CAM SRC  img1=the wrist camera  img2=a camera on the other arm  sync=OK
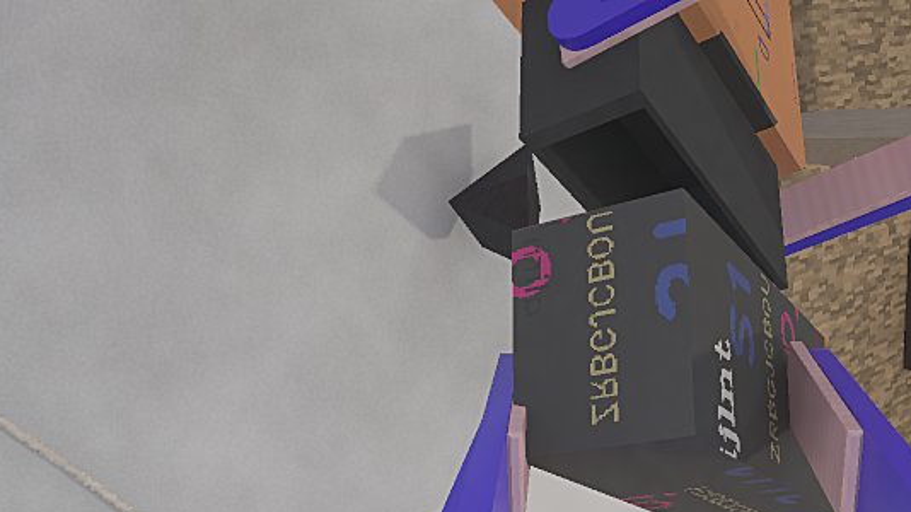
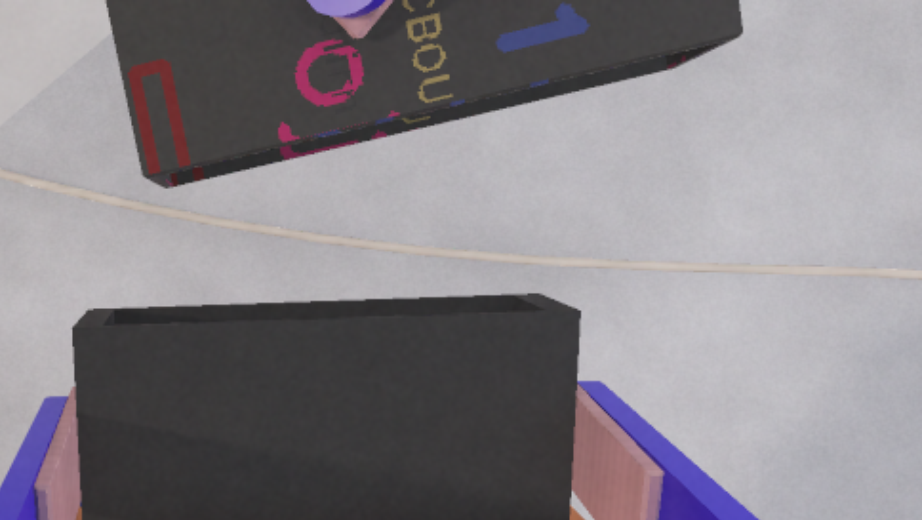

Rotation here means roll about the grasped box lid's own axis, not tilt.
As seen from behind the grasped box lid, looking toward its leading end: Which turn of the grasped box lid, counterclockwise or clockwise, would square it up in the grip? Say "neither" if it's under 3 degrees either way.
Clockwise
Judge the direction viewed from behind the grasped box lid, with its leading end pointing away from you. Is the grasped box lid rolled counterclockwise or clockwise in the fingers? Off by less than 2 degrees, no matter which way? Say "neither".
Counterclockwise
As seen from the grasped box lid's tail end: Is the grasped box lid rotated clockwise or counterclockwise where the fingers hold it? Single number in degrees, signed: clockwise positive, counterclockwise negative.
-26
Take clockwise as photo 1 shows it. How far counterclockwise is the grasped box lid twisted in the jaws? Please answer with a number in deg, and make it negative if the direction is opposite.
26
